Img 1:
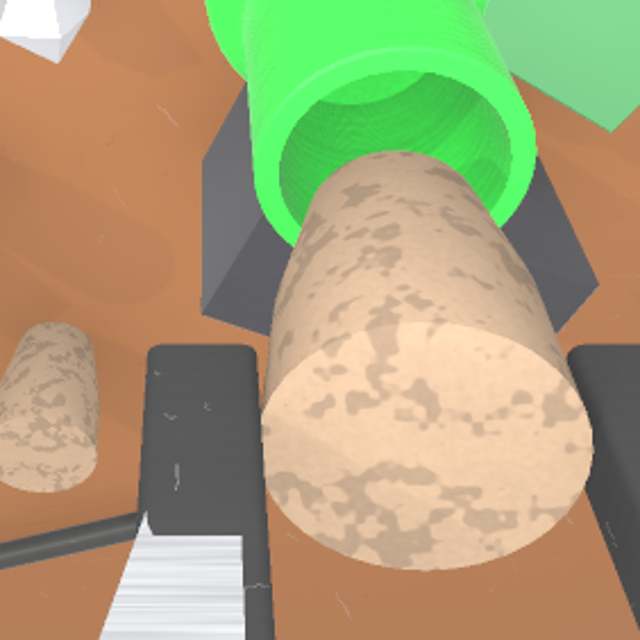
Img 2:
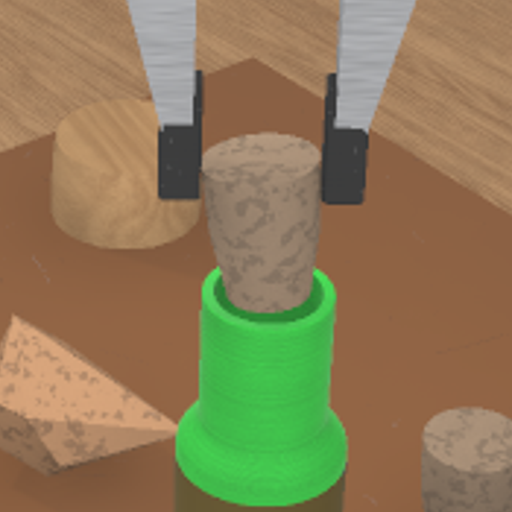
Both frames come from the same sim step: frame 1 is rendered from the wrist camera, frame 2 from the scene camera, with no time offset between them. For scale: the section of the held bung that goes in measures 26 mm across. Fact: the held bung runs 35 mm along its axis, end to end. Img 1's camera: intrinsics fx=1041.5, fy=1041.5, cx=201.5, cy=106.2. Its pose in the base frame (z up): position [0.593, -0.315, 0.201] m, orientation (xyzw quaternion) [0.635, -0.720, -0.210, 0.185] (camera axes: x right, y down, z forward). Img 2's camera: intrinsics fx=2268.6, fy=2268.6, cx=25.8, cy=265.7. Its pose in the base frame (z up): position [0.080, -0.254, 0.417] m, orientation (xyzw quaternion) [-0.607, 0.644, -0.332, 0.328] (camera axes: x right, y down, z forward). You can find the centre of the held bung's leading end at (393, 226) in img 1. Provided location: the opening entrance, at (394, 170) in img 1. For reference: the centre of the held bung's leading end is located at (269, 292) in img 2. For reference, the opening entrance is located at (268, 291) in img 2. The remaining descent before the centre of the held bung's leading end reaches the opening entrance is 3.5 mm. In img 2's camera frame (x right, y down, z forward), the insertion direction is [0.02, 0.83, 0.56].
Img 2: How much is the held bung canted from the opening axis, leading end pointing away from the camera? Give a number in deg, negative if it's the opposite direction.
-5.7
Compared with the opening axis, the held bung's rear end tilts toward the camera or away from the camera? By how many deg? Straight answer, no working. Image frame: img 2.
5.7° away
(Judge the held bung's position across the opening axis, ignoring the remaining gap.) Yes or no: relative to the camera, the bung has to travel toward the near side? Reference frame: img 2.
No
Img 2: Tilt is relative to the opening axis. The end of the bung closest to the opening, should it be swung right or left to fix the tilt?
It should be swung left.
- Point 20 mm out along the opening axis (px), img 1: (426, 291)
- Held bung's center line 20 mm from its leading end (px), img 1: (407, 339)
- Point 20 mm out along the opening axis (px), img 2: (272, 221)
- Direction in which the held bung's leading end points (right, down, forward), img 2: [0.11, 0.88, 0.47]
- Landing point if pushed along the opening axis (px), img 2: (268, 304)
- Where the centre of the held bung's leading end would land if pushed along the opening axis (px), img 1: (388, 207)
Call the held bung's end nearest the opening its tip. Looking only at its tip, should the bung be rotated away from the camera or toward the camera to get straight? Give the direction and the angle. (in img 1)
Toward the camera, 7.3°
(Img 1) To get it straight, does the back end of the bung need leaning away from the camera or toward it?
Away from the camera
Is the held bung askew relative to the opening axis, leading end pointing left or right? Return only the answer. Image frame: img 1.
Right
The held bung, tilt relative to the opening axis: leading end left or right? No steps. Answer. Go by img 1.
Right
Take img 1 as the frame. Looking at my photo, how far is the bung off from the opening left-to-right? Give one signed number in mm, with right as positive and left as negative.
-1.7 mm
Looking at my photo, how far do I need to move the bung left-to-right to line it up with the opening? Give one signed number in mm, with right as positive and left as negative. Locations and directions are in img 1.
+1.7 mm
